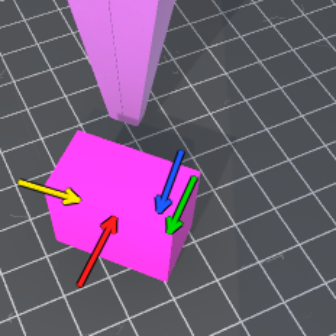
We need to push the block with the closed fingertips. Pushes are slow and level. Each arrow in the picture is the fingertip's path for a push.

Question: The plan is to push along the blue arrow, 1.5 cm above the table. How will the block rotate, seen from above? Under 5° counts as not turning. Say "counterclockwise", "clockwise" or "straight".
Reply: clockwise
